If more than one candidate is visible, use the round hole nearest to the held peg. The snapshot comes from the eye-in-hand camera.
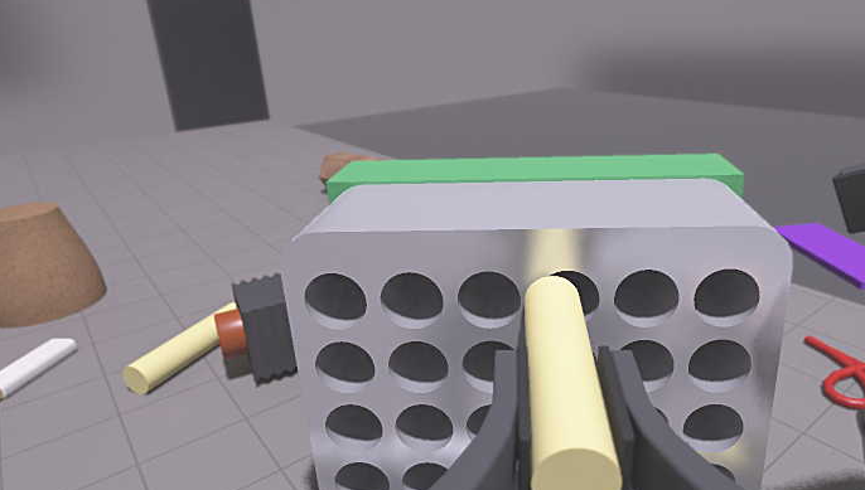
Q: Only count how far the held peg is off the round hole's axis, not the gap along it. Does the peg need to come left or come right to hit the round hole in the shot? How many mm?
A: Right, 4 mm
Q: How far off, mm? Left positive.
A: 4 mm
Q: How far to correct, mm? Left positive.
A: -4 mm
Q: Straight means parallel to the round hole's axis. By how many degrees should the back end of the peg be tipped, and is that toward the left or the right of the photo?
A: 2°, toward the left.
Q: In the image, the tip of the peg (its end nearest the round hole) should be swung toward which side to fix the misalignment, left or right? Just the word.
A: right
